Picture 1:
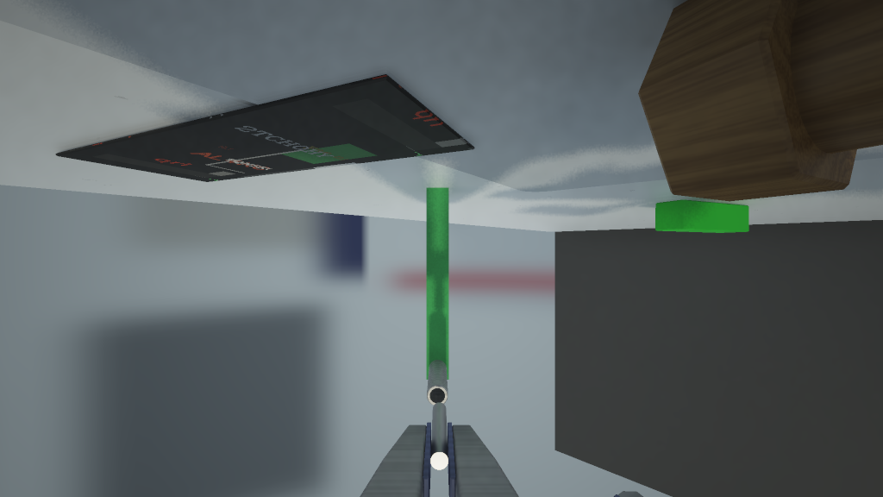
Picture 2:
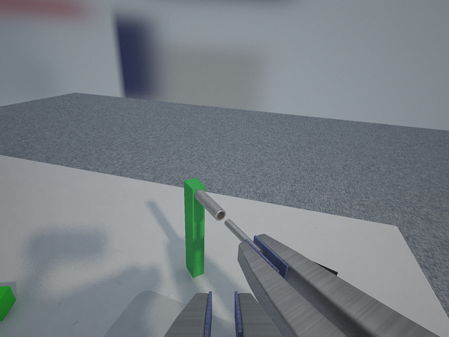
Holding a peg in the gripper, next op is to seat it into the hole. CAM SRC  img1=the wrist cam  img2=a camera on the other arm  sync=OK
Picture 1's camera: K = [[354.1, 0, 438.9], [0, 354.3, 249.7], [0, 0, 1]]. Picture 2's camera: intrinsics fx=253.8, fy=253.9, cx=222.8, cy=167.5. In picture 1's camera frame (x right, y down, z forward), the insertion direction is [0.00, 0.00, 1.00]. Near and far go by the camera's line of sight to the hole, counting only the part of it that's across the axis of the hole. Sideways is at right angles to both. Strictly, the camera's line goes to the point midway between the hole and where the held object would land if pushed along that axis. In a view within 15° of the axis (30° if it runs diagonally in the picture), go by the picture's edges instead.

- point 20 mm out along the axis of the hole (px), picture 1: x=437, y=419
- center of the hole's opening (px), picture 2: x=220, y=215
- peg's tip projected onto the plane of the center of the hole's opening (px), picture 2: x=220, y=214
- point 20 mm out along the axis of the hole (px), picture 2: x=237, y=232
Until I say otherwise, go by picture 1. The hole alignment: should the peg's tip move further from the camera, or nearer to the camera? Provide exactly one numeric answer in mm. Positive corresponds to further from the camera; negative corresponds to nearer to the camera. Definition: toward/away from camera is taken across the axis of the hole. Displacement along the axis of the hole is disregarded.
-1.1
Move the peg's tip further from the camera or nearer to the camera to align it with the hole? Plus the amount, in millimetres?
nearer, 1.1 mm
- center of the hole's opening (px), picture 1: x=437, y=395
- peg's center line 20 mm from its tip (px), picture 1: x=439, y=437
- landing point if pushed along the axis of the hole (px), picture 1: x=439, y=398
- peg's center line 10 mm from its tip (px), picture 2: x=236, y=230
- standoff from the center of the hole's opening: 9.4 mm
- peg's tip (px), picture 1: x=439, y=409
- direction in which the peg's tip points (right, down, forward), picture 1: [0.00, 0.00, 1.00]
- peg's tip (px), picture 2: x=227, y=222
